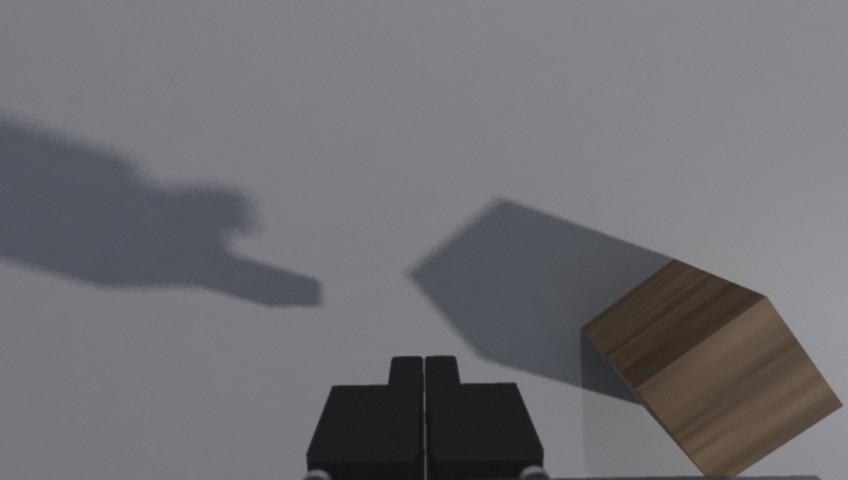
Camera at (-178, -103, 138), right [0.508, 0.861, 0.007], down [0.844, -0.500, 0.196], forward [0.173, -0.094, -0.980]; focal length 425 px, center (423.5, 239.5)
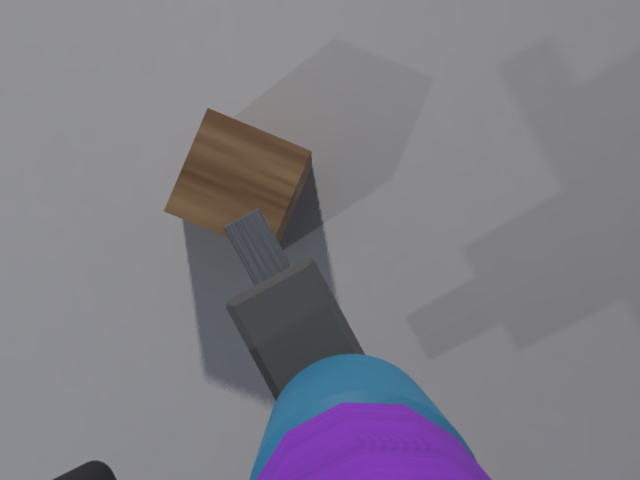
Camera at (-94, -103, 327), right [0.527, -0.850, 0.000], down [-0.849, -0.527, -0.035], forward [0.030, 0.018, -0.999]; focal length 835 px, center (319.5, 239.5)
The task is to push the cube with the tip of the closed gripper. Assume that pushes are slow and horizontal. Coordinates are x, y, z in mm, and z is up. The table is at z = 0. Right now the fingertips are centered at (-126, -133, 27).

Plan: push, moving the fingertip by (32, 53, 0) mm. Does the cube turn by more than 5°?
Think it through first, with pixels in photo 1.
The push goes from (424, 370) to (641, 371).
In photo 1, it goes mostly right.
The center of mass is at (693, 361). Projected to the push's height, it's at (710, 374).
The push's line passes through the center of mass.
Pushing right, through the center of mass, slides it with almost no turn.
Answer: No

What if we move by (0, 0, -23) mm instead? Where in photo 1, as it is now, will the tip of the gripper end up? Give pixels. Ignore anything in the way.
(423, 336)

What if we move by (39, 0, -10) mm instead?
(485, 451)

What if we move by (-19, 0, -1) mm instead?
(389, 314)

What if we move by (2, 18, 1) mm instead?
(483, 346)

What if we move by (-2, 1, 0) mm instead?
(422, 363)
